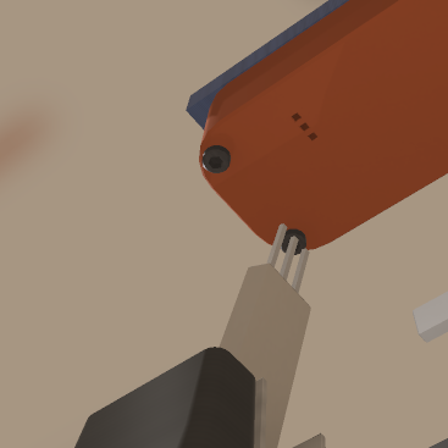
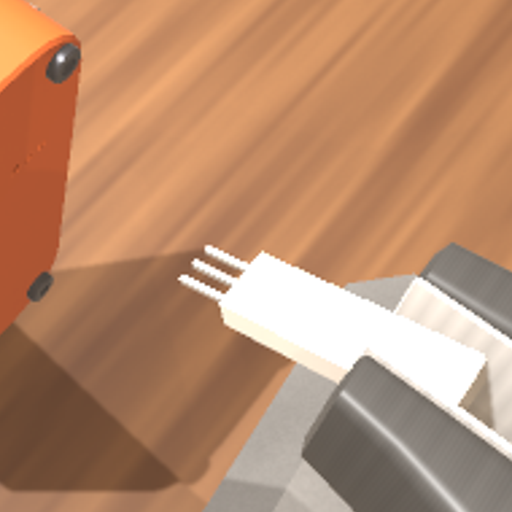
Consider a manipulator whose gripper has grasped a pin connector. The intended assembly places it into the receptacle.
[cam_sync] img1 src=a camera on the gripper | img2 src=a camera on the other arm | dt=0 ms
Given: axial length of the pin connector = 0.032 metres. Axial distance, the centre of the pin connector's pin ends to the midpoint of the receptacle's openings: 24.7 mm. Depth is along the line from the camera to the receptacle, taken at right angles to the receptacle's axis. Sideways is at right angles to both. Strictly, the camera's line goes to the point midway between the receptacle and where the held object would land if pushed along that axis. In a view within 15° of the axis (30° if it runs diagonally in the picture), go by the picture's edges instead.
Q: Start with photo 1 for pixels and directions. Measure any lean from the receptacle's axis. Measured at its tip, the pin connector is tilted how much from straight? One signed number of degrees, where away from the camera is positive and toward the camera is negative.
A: -12°
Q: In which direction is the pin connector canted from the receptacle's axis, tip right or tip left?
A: right
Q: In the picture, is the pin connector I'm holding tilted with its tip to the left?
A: No
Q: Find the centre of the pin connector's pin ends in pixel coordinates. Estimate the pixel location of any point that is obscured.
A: (294,238)
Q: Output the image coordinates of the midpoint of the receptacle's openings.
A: (304,127)
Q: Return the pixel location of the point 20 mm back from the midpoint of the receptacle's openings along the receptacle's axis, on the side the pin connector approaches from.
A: (310,209)
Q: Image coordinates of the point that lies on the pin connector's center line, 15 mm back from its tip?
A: (257,362)
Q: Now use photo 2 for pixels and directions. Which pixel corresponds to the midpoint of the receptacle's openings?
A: (28,157)
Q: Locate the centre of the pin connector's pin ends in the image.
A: (194,263)
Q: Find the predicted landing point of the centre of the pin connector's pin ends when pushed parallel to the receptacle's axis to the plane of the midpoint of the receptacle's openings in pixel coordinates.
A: (34,143)
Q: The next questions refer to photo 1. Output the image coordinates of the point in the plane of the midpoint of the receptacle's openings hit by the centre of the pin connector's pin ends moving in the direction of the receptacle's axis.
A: (291,129)
